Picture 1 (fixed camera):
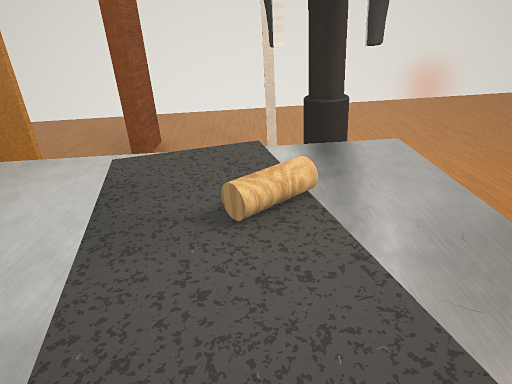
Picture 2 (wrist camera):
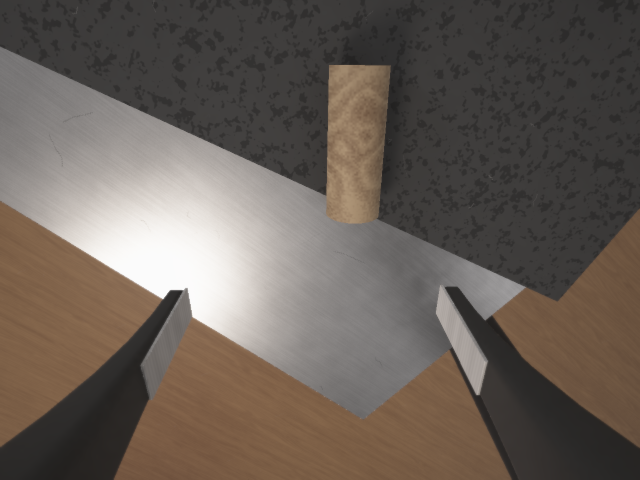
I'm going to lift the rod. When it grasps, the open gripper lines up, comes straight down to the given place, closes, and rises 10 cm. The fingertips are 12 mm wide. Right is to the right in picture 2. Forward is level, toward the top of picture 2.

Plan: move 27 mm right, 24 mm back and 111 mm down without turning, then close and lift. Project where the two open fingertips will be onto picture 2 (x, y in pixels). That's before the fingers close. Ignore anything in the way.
[288, 235] and [423, 234]

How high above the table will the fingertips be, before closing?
21 mm

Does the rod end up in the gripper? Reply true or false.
false

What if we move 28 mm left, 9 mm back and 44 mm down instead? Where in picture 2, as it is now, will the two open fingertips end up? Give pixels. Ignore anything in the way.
[161, 265] and [348, 263]

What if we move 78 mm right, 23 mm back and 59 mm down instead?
[378, 272] and [545, 271]
